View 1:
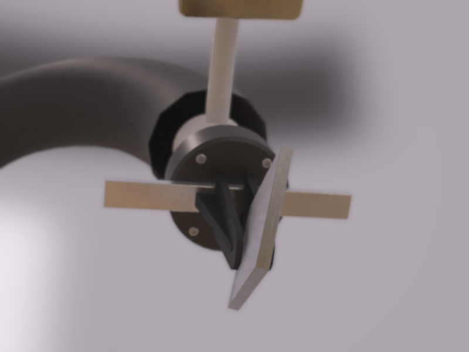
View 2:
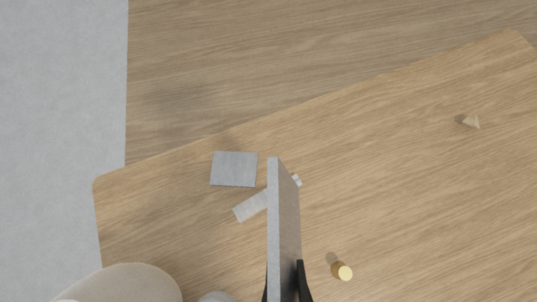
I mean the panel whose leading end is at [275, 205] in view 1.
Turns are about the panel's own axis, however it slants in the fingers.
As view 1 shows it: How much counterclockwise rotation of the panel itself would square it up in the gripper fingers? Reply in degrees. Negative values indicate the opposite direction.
14
